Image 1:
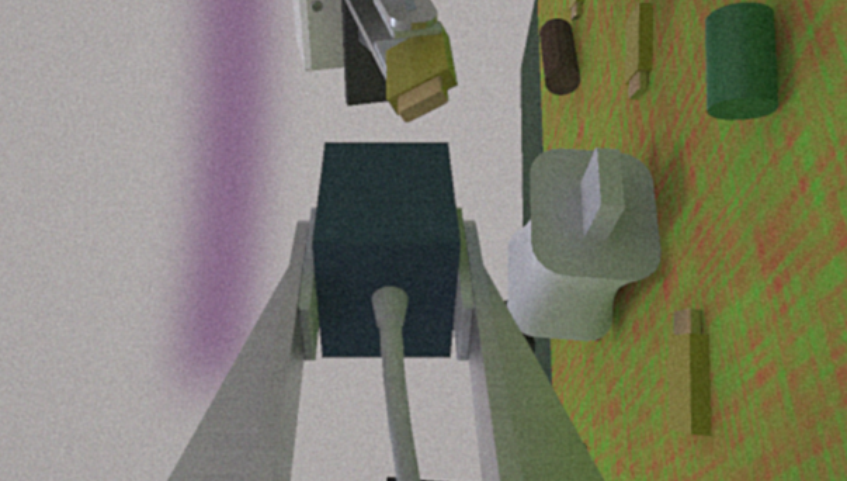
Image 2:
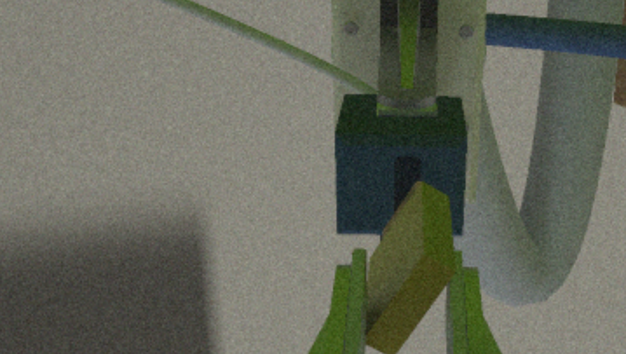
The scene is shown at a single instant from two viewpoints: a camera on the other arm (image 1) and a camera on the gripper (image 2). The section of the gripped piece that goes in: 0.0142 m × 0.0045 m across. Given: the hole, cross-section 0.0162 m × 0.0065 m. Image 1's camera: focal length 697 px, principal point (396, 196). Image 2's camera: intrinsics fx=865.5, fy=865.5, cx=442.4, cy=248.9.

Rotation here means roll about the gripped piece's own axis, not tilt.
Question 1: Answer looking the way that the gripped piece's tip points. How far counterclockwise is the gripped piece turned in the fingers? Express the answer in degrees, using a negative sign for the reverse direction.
-31

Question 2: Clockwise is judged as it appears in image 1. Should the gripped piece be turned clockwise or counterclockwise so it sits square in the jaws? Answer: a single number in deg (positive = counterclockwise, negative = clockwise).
-31
